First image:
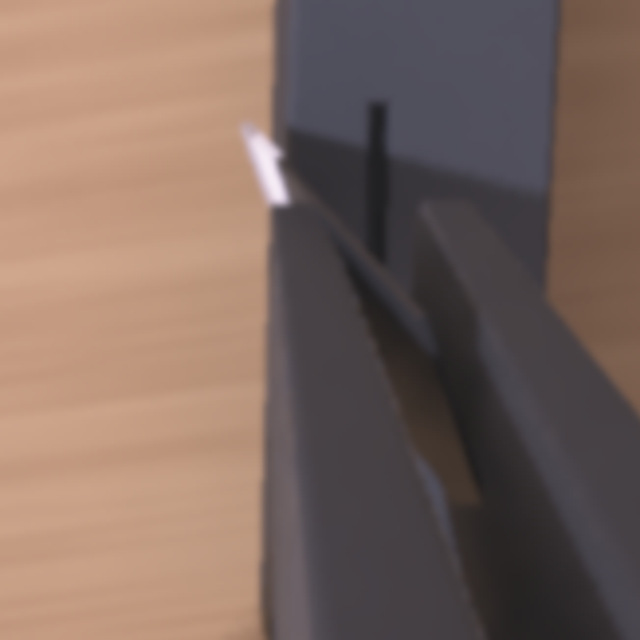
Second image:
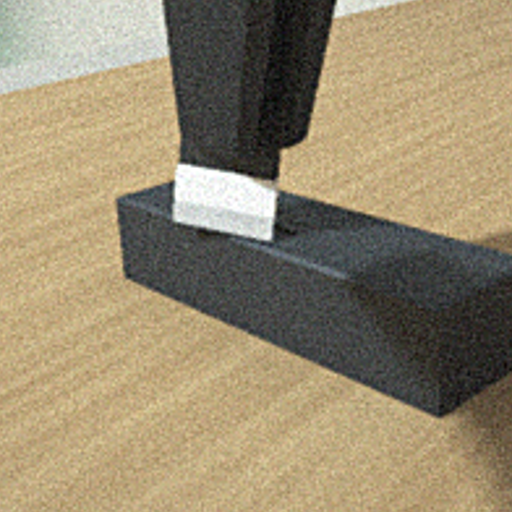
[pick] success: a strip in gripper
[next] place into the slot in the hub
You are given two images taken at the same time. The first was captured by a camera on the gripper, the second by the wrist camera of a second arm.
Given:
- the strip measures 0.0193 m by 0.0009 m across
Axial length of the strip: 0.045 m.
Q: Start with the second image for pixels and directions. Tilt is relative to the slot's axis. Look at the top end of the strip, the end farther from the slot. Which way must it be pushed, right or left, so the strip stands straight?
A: Left
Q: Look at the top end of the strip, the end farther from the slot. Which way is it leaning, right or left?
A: Right
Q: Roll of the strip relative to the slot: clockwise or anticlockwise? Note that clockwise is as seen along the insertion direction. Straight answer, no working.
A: anticlockwise
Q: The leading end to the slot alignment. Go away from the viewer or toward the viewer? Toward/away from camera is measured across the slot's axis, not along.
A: away
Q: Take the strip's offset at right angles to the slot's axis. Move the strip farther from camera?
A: Yes
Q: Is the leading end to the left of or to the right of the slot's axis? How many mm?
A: 6.6 mm left
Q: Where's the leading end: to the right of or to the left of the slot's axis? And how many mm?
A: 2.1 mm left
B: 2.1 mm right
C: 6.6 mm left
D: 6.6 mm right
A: C
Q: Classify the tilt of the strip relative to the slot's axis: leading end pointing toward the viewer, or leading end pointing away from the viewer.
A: toward
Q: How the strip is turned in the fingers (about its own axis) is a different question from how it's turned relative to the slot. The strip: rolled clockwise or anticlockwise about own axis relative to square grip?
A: anticlockwise
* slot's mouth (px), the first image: (376, 213)
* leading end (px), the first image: (278, 219)
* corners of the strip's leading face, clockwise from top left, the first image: (239, 124), (249, 120), (317, 312), (307, 316)
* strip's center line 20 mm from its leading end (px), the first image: (348, 302)
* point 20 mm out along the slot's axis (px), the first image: (408, 294)
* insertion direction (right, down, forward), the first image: [0.02, -0.20, 0.98]
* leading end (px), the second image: (222, 230)
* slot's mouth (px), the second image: (259, 221)
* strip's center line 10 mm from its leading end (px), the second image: (227, 172)
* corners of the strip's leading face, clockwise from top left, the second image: (173, 220), (176, 220), (273, 240), (270, 241)
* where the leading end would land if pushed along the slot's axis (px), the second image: (222, 235)
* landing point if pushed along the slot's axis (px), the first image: (278, 216)
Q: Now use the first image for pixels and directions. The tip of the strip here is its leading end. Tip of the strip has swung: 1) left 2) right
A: 1
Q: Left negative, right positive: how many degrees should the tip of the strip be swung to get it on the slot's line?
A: 11°
